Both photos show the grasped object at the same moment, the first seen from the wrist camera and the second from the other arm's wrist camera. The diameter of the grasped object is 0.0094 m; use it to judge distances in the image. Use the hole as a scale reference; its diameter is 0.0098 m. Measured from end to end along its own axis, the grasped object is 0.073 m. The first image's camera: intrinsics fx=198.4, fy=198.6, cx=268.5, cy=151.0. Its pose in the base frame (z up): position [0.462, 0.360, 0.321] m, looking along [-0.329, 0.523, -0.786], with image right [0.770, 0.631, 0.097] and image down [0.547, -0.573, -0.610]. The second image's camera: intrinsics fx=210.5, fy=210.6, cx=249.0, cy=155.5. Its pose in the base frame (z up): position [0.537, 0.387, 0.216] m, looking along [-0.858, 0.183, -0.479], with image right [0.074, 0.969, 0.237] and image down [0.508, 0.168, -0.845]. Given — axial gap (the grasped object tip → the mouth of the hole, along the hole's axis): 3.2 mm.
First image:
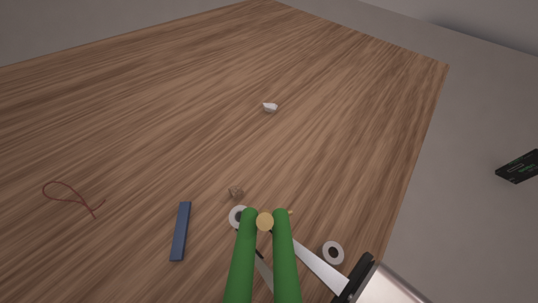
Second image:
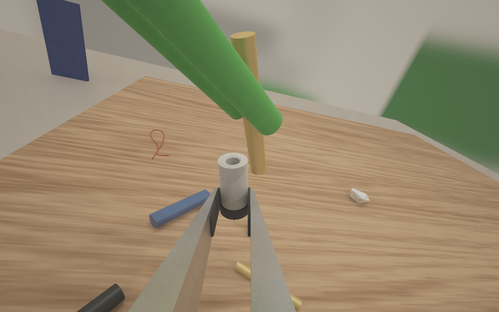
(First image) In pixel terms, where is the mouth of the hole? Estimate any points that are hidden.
(239,216)

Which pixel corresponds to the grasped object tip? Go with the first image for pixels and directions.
(265,214)

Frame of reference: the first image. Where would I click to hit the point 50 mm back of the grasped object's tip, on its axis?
(264,218)

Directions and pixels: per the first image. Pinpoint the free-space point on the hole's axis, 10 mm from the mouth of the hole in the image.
(237,214)

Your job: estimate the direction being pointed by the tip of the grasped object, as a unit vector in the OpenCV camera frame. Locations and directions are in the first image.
[-0.02, 0.25, 0.97]

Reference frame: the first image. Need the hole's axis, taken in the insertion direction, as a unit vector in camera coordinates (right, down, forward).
[0.06, 0.46, 0.89]

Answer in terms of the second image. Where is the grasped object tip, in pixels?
(258,169)

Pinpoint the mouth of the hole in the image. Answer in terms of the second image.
(232,160)

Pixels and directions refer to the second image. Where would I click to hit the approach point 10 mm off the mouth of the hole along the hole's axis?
(232,147)

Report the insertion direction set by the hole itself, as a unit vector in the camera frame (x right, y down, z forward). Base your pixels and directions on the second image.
[0.00, 0.86, 0.51]

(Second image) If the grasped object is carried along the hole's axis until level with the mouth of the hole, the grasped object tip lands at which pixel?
(258,173)

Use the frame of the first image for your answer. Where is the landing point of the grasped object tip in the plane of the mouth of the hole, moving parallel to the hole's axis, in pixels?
(265,214)

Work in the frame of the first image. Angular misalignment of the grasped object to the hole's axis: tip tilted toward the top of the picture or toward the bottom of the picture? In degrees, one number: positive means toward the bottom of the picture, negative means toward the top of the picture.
-13

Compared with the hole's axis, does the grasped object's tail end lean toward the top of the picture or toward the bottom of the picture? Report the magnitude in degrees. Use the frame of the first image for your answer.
Down, 13°

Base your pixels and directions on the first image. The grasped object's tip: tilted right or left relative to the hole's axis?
Left

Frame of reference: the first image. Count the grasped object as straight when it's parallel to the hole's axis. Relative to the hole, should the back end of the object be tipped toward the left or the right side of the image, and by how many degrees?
Toward the left side, 4 degrees

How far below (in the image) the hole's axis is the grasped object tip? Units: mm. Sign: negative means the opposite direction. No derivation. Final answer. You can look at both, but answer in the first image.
-1.3

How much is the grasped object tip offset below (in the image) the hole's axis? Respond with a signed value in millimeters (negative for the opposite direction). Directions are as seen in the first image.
-1.3

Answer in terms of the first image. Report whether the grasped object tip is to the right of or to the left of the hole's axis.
Right

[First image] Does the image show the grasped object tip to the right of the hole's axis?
Yes
